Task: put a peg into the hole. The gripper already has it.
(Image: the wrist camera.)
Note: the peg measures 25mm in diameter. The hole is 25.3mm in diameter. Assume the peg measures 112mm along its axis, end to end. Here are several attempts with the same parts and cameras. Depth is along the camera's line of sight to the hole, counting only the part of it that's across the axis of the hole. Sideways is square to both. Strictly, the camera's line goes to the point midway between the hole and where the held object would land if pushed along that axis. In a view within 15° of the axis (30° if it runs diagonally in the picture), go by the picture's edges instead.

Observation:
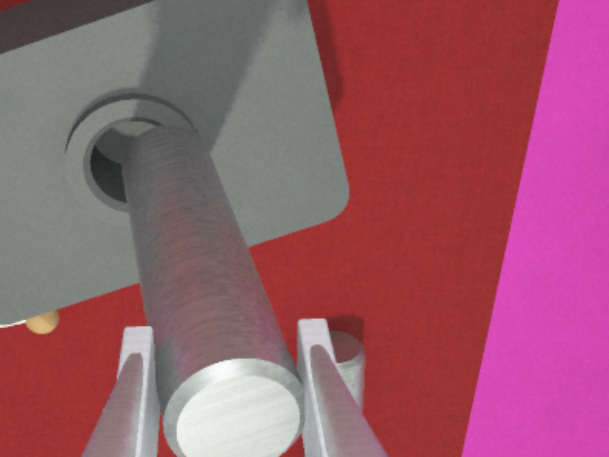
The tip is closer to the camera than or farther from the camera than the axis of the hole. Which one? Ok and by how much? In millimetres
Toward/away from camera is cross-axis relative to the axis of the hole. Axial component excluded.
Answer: 0.4 mm closer
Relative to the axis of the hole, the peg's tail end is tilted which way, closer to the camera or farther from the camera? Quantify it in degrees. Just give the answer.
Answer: 2° closer
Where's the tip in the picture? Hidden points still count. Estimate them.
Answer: (166, 166)
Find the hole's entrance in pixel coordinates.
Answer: (135, 166)
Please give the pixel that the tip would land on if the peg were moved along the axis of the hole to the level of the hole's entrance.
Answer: (165, 161)
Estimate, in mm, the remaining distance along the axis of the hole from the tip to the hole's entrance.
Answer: 3.1 mm

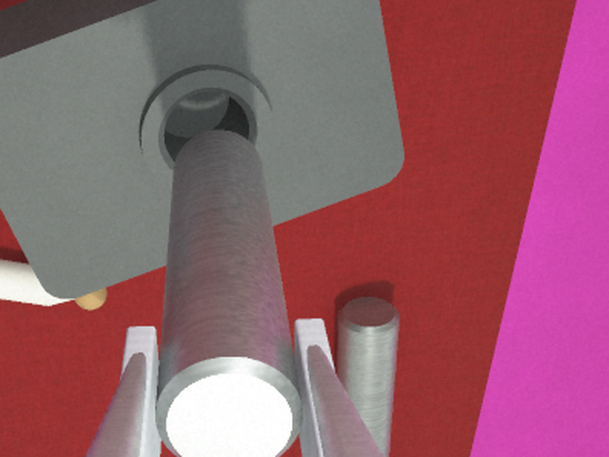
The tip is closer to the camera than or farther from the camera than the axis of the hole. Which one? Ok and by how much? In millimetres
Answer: 4.5 mm farther
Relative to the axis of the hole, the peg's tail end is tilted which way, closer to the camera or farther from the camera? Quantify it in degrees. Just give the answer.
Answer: 8° closer
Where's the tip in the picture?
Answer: (218, 170)
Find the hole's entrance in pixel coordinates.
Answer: (208, 136)
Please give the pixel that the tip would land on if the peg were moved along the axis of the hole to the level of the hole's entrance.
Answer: (209, 151)
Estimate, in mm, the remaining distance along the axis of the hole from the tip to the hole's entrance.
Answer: 12.7 mm

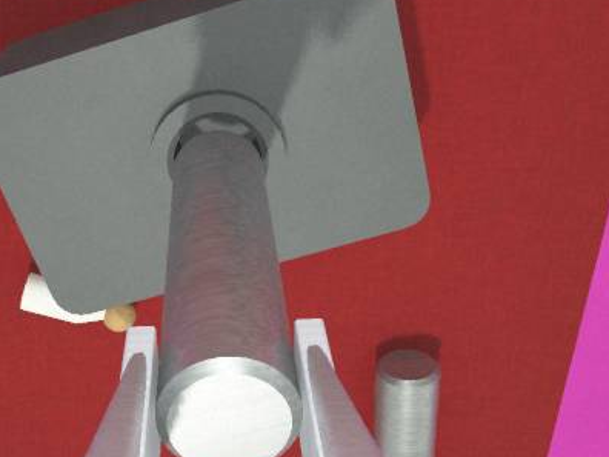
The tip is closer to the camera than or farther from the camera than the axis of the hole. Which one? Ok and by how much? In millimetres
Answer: 0.0 mm
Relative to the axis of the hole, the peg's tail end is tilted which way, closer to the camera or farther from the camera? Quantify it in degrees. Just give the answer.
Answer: 0°
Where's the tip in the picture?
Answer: (218, 170)
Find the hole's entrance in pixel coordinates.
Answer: (217, 162)
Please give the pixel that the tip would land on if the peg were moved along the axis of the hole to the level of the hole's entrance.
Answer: (217, 162)
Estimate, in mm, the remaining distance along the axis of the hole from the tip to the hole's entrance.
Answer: 6.4 mm

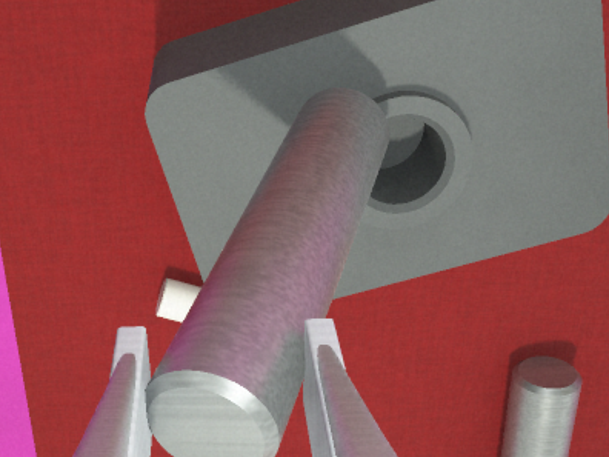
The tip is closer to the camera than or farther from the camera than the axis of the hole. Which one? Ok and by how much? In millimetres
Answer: 19.2 mm closer
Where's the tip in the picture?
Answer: (343, 128)
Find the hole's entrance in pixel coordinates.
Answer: (402, 165)
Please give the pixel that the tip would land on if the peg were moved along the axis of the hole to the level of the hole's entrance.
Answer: (341, 123)
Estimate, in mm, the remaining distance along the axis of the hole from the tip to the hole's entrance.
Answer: 4.0 mm

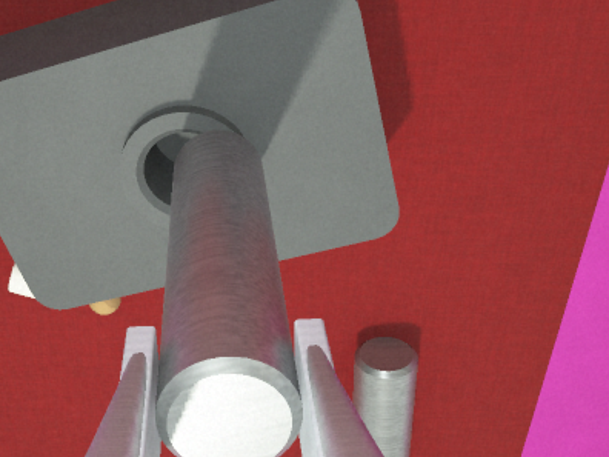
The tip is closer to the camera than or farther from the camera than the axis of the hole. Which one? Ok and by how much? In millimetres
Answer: 6.4 mm closer
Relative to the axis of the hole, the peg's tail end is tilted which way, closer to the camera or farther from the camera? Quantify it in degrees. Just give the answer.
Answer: 6° closer
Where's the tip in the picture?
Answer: (218, 170)
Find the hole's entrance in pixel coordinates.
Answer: (186, 175)
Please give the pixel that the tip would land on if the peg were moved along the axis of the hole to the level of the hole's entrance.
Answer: (219, 159)
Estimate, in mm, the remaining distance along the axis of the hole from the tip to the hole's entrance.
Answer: 6.7 mm

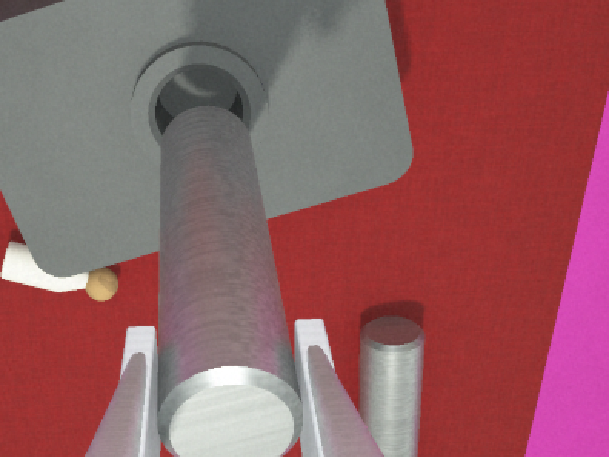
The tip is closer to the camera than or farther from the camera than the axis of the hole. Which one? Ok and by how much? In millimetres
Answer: 4.9 mm farther
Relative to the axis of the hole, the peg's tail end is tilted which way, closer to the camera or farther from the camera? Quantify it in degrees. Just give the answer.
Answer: 5° farther
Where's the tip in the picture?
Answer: (206, 146)
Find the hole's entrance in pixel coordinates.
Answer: (199, 115)
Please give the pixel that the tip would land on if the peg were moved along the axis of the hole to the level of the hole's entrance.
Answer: (204, 131)
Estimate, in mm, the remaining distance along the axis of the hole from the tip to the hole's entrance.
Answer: 11.9 mm

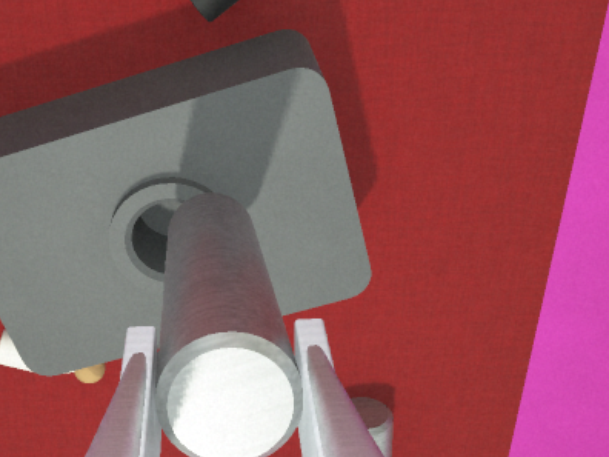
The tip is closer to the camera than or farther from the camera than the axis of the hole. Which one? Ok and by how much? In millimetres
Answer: 10.0 mm closer
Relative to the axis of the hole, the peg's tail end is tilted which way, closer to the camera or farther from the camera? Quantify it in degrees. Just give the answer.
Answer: 12° closer
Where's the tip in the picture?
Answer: (211, 233)
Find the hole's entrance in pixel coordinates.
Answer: (171, 242)
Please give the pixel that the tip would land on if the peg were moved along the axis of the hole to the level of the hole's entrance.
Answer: (210, 213)
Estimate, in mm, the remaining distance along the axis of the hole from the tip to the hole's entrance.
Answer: 13.6 mm

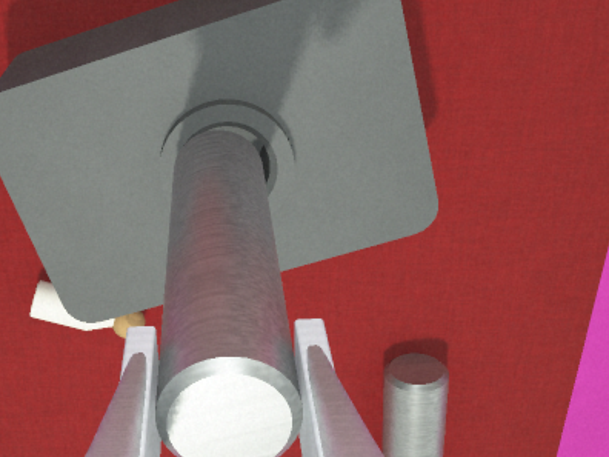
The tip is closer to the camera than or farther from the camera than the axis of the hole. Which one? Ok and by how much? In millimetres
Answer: 2.8 mm closer
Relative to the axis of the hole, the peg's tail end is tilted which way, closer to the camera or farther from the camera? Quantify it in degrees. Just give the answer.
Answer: 0°
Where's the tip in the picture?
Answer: (218, 170)
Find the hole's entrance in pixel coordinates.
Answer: (227, 170)
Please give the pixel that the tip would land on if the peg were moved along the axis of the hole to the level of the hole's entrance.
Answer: (217, 162)
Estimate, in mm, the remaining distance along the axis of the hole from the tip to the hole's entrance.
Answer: 6.3 mm
